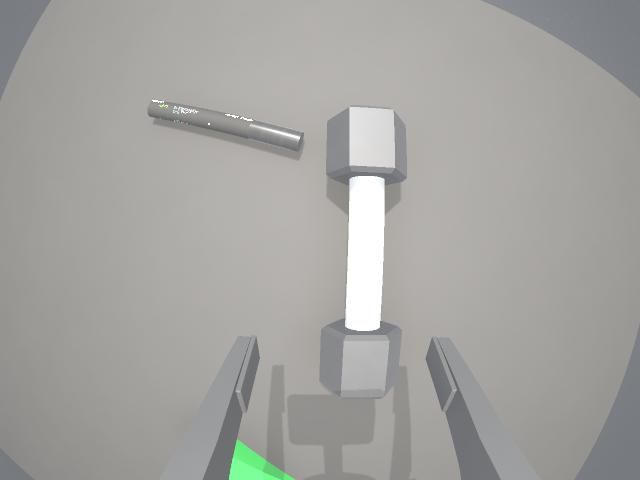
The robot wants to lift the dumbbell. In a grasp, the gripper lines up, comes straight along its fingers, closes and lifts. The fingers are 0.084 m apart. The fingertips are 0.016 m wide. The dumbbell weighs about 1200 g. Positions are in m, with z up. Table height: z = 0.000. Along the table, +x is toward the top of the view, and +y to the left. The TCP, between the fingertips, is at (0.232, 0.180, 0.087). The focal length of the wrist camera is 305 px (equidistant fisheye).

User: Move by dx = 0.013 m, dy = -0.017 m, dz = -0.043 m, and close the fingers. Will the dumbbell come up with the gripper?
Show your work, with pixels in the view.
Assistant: Open fingertips: (300, 305) and (433, 305)
Their height above the table: 0.044 m
Way in: clear.
Between the pads: nothing. They close 0.006 m short of it.
Answer: No.

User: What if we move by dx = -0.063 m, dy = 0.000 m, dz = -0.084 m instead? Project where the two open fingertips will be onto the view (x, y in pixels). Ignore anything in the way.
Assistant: (284, 386) and (389, 386)

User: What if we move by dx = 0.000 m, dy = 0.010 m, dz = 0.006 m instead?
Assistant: (235, 349) and (412, 353)
